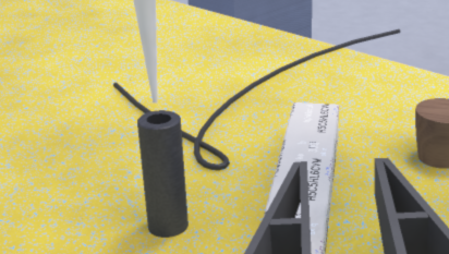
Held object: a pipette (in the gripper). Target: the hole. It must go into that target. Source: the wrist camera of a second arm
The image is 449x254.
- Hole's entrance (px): (158, 118)
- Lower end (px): (155, 102)
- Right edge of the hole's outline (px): (171, 117)
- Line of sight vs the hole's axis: 65 degrees
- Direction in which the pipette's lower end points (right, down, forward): [-0.01, 0.90, 0.44]
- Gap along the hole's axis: 7.2 mm
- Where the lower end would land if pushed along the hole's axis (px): (156, 121)
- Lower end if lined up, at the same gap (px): (157, 99)
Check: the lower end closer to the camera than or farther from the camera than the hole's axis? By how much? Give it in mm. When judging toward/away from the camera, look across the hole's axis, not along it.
2.3 mm closer
